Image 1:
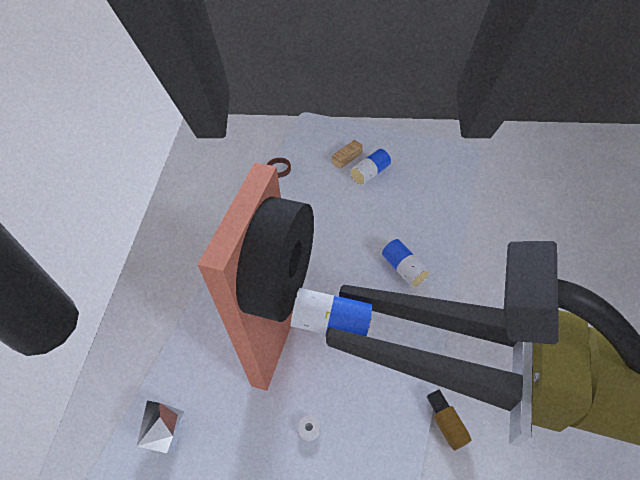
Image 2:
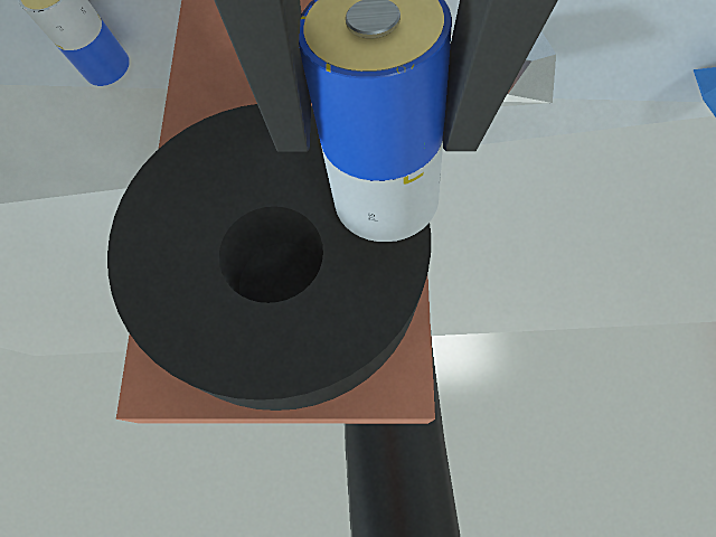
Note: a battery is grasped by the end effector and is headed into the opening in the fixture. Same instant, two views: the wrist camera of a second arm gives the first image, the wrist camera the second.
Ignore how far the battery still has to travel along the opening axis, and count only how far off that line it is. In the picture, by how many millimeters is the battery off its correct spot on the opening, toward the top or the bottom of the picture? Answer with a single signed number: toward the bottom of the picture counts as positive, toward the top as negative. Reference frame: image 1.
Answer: +31.3 mm
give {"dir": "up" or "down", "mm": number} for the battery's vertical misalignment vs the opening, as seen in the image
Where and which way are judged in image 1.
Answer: {"dir": "down", "mm": 31.3}
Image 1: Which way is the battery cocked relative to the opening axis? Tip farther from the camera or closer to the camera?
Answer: Closer
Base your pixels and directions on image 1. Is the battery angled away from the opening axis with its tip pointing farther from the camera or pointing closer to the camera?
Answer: Closer
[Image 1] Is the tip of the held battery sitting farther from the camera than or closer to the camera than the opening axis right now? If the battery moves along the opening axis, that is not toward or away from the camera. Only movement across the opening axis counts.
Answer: Closer
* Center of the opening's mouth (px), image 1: x=295, y=259
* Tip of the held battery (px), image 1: x=294, y=306
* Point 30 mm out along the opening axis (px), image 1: x=337, y=269
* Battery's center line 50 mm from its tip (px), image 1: x=367, y=323
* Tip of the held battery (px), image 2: x=386, y=198
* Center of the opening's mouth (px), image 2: x=271, y=253
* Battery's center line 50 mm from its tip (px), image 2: x=373, y=21
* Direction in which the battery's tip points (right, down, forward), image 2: [0.09, 0.47, 0.88]
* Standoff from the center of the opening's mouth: 8.7 mm
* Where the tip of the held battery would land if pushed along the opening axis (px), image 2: x=384, y=213
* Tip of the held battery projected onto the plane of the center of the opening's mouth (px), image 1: x=282, y=303
